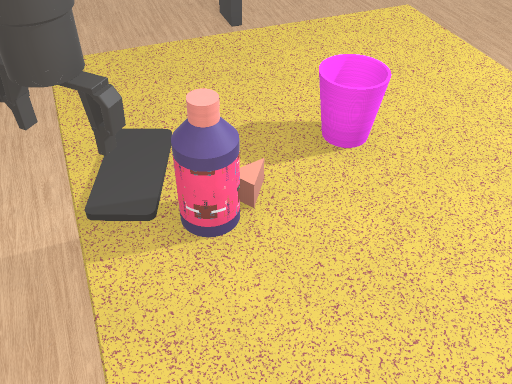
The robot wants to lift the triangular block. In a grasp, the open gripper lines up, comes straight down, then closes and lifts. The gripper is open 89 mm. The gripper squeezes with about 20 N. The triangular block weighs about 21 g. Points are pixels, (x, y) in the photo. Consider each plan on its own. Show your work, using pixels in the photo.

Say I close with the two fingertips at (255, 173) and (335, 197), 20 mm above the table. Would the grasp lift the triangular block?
Way in: a finger hits the triangular block at (244, 166).
Answer: No

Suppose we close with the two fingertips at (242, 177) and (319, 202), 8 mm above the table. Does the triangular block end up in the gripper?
Way in: clear.
The fingers overlap it by 24 mm from their tips.
Width at the pads: 16 mm
Once gripped, the pads press on it about 20° from head-on.
Weight: about 21 g
Center of mass: (248, 183), 13 mm horizontally from the middle of where it's gripped
The pads can hold that.
Answer: Yes

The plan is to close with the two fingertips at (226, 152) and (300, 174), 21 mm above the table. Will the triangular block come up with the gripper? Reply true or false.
Way in: clear.
The fingers overlap it by 11 mm from their tips.
Width at the pads: 3 mm
Once gripped, the pads press on it about 20° from head-on.
Weight: about 21 g
Center of mass: (248, 183), 25 mm horizontally from the middle of where it's gripped
The pads can hold that.
Answer: true

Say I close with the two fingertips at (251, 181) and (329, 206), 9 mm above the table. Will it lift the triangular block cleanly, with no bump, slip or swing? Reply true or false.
Way in: a finger hits the triangular block at (240, 167).
Answer: false
